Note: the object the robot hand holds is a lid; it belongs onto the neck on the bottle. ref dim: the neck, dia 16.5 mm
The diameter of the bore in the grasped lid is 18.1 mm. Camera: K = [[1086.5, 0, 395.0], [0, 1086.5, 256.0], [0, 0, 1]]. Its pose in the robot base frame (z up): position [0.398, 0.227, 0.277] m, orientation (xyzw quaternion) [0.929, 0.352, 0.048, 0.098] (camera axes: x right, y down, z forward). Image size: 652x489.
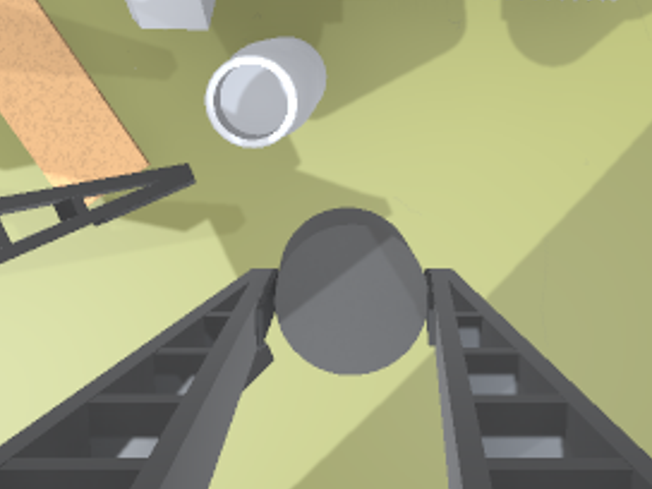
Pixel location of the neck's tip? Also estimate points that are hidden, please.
(251, 102)

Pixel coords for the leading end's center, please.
(347, 274)

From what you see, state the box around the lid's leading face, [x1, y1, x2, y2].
[279, 207, 413, 339]

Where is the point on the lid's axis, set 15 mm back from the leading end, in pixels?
(350, 290)

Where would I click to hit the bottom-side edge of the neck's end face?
(252, 148)

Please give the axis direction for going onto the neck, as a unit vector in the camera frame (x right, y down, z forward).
[-0.02, -0.22, 0.98]

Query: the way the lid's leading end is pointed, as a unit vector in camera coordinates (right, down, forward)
[-0.08, -0.15, 0.99]

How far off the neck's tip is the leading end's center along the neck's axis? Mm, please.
Hard to tell when looking along the axis: about 2 to 23 mm. A look from the side would help.

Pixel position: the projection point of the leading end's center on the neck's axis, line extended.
(237, 111)

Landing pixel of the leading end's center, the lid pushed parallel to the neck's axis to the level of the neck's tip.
(349, 249)

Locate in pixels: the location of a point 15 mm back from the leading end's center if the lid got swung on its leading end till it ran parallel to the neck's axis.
(344, 296)

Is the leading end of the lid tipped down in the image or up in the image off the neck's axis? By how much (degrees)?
3.5 degrees down

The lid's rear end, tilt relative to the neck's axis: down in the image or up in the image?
up

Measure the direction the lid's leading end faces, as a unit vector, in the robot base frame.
[0.00, -0.08, -1.00]

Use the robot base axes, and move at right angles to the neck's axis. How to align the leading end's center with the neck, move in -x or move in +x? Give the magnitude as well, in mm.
30.8 mm -x

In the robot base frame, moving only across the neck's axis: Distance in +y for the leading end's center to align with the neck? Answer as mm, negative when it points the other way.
8.6

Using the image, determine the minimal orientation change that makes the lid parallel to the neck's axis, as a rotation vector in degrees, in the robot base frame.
[5, 0, 0]

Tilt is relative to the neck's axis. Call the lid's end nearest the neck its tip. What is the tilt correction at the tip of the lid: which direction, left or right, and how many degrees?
Right, 3.2°

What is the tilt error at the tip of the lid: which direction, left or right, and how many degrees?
Left, 3.2°

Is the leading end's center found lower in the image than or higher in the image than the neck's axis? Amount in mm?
26.9 mm lower

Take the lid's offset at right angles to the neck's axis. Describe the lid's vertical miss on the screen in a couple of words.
Too far down

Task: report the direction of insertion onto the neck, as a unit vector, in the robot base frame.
[0.00, 0.00, -1.00]
